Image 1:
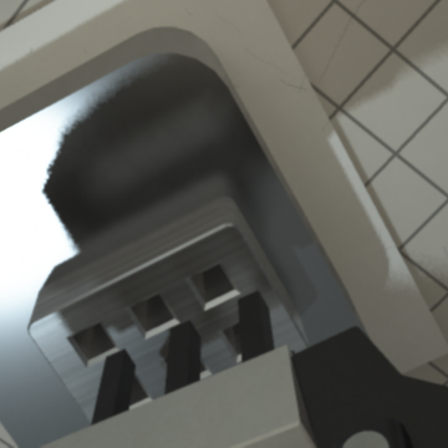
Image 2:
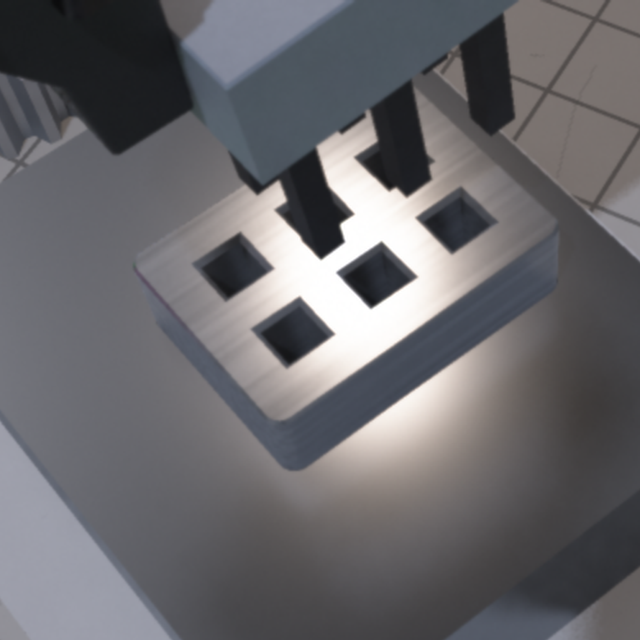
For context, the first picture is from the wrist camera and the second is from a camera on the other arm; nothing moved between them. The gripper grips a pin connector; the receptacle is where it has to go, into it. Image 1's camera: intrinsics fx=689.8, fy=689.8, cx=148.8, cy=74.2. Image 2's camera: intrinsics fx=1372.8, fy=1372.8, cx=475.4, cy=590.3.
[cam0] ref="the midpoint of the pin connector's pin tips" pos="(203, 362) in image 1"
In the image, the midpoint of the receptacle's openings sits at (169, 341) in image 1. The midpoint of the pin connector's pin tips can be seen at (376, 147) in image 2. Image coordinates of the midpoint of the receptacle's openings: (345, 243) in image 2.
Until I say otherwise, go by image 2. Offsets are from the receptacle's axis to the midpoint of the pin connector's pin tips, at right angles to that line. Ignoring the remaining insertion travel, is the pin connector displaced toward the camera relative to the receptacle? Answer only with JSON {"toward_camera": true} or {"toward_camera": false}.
{"toward_camera": false}
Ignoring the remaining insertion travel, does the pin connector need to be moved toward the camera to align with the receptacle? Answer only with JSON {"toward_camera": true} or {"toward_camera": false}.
{"toward_camera": true}
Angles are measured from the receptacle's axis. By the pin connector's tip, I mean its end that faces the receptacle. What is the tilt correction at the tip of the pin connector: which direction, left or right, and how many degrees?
Left, 4°
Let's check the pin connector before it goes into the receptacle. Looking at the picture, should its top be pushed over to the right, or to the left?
Right
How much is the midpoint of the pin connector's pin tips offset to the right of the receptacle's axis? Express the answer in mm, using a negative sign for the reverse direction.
5.4
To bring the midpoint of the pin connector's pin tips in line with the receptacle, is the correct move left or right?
left
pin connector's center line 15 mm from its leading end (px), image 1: (202, 433)
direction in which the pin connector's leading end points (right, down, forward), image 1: [0.08, -0.27, 0.96]
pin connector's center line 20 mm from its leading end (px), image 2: (342, 12)
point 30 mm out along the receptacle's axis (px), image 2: (306, 50)
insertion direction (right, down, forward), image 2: [0.04, 0.40, 0.92]
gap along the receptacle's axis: 10.6 mm
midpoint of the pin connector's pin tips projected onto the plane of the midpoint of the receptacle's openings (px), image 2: (385, 209)
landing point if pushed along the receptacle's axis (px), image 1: (200, 322)
